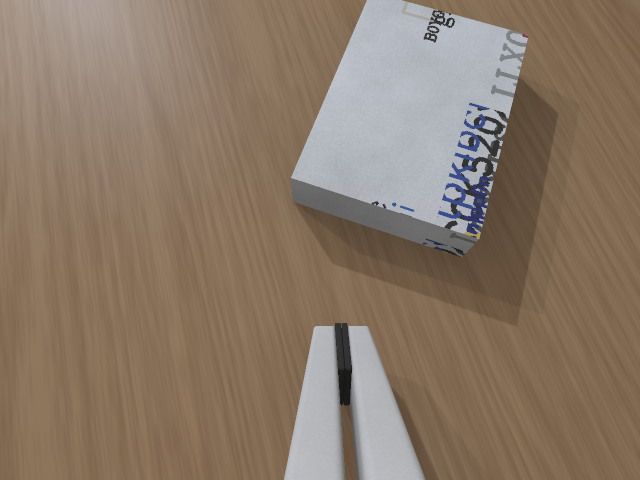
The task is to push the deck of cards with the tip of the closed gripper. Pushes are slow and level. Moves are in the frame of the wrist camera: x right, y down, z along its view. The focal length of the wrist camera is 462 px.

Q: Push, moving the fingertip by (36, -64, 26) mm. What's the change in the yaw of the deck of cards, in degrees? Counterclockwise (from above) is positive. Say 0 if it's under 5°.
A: 15

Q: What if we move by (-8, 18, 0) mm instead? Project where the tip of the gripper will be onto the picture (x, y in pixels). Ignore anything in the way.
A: (317, 395)

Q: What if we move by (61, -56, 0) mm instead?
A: (523, 171)
